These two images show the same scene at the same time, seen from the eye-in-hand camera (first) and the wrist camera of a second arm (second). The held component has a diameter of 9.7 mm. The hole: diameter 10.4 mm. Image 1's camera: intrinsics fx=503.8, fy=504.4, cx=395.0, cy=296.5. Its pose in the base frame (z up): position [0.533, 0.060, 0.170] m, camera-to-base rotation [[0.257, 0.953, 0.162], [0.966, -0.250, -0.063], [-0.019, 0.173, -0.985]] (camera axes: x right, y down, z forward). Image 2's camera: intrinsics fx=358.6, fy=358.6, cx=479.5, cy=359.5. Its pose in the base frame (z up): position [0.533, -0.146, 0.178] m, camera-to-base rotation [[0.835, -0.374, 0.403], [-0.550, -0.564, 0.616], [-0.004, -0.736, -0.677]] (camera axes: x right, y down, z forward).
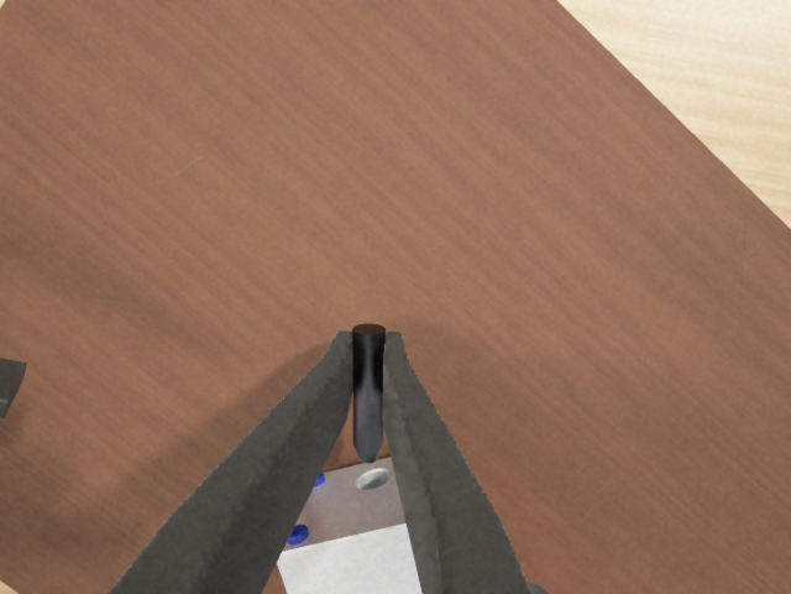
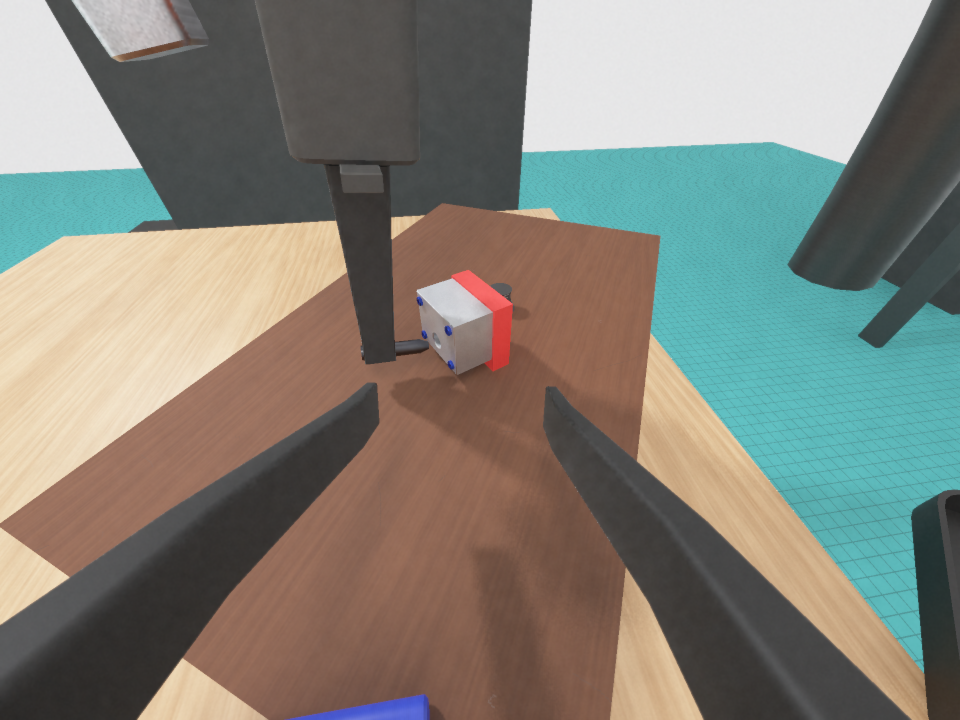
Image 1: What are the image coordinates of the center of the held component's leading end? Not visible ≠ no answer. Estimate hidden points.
[368, 458]

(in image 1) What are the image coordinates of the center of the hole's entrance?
[373, 478]

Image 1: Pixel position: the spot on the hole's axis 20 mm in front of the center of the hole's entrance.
[356, 421]

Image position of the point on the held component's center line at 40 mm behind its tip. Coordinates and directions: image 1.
[368, 339]

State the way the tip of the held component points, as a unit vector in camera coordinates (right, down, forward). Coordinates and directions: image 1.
[-0.02, 0.96, 0.27]

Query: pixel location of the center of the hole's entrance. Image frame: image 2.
[436, 340]

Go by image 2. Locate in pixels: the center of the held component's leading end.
[428, 345]

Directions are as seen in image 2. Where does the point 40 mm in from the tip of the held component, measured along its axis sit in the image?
[366, 352]

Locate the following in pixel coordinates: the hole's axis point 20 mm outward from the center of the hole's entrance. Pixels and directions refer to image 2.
[409, 351]

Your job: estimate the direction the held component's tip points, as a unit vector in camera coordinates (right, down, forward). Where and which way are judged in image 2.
[0.95, -0.13, 0.28]

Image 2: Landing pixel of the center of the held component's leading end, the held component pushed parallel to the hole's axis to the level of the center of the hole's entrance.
[436, 341]

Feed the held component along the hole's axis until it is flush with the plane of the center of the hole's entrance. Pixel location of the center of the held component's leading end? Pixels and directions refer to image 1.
[373, 476]

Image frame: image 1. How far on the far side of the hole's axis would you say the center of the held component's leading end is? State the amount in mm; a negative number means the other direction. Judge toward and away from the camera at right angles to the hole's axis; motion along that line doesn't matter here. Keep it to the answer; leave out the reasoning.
+1.1

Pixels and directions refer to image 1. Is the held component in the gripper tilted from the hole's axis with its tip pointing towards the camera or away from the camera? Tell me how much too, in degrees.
Away, 9°

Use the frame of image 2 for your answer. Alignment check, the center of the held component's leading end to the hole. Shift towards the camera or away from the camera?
Towards

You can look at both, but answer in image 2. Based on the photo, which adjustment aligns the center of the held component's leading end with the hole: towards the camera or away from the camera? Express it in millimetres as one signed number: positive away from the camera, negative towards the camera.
-0.7
